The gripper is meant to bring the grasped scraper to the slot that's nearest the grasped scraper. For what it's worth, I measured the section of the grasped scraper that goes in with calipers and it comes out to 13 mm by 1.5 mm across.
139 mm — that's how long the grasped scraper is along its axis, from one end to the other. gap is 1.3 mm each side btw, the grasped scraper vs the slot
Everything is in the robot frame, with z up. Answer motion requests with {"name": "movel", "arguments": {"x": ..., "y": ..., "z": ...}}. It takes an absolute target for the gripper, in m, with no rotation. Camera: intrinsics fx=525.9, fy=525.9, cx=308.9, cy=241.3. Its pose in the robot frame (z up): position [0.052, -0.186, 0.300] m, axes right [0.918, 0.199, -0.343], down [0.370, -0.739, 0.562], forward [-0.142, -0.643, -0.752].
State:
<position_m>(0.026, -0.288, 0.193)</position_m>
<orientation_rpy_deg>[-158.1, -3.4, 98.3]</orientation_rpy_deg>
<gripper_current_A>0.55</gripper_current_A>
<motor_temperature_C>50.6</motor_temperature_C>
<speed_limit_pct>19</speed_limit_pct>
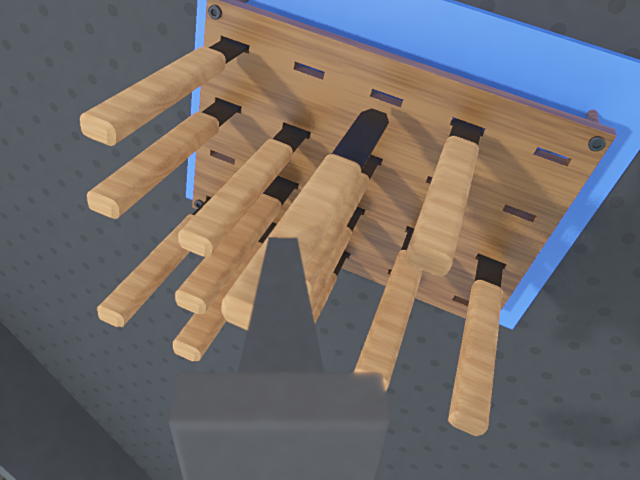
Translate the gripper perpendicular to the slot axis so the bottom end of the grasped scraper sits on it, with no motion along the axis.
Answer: {"name": "movel", "arguments": {"x": 0.025, "y": -0.288, "z": 0.193}}
